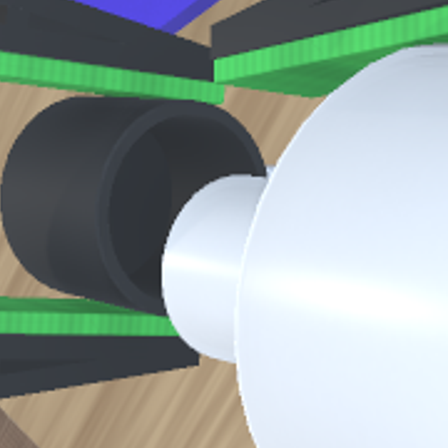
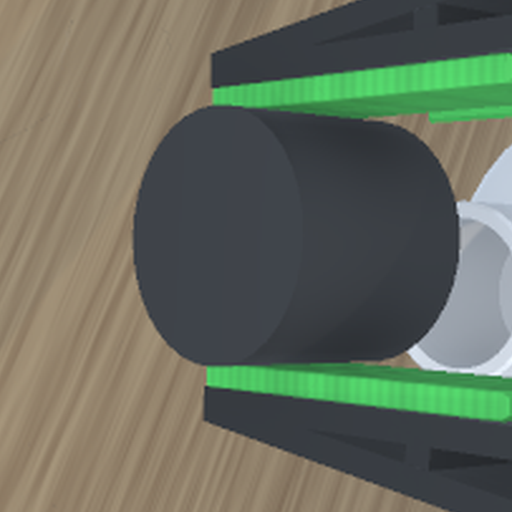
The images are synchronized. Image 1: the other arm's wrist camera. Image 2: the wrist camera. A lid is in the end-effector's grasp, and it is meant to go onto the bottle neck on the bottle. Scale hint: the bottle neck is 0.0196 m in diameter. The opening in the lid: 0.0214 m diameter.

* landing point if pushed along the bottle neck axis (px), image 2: [440, 244]
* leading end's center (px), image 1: [187, 210]
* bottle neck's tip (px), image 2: [458, 293]
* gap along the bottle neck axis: 11.5 mm
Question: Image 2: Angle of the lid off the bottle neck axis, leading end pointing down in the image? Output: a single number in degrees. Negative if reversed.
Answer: 0.1
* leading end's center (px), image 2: [368, 241]
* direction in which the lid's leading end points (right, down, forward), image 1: [0.60, 0.16, -0.78]
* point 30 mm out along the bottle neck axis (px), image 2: [253, 292]
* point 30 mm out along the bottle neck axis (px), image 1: [72, 238]
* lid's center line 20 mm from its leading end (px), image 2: [219, 236]
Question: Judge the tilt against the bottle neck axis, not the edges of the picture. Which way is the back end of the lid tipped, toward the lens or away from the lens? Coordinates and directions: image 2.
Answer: Away from the lens
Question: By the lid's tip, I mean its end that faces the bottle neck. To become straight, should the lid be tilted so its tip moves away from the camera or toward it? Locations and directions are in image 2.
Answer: It should be tilted so its tip moves away from the camera.
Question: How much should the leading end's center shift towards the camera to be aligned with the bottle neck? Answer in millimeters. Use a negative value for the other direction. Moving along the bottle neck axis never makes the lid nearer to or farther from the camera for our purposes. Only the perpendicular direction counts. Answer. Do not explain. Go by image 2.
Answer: 2.5
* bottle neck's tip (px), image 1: [232, 267]
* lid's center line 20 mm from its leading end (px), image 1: [91, 196]
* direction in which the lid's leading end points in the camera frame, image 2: [0.80, 0.02, 0.61]
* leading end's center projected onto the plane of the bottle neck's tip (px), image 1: [255, 220]
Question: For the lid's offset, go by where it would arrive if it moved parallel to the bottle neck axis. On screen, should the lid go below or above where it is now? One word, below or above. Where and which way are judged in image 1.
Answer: below
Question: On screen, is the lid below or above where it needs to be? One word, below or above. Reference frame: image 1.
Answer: above
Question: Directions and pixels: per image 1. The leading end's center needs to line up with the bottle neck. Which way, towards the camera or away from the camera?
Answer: towards
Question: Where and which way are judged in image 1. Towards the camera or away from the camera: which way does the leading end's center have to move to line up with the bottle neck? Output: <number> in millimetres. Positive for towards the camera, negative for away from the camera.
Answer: 2.1
